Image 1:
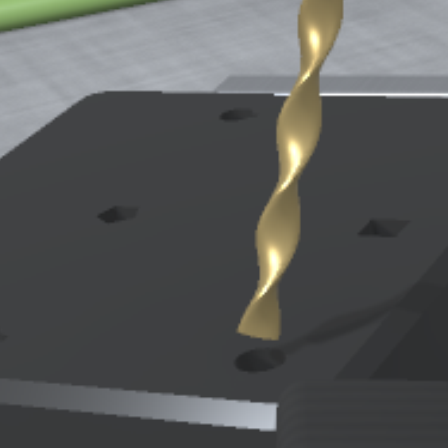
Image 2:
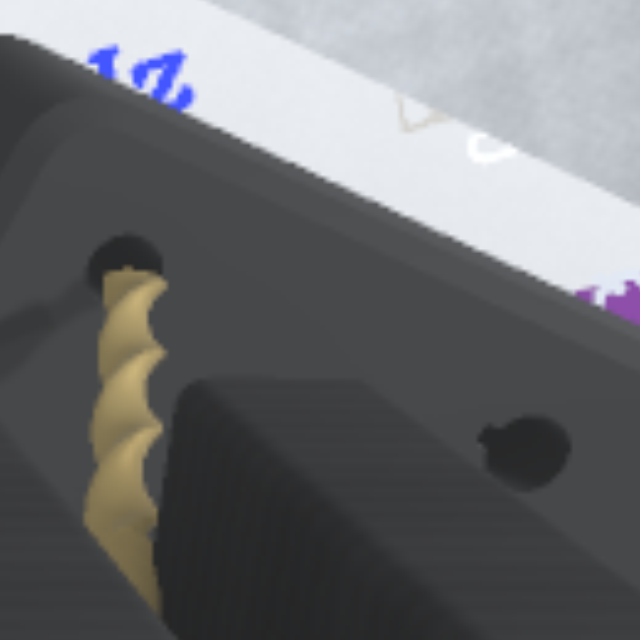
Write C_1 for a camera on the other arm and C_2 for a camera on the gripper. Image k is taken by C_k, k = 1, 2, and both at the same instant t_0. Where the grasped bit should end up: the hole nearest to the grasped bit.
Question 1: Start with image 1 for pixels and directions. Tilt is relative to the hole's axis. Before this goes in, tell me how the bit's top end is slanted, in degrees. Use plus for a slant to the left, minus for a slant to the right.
-18.6°

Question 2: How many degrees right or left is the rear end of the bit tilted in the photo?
18.6° right.

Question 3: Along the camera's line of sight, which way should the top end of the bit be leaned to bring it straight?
Toward the camera

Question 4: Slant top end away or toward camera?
toward
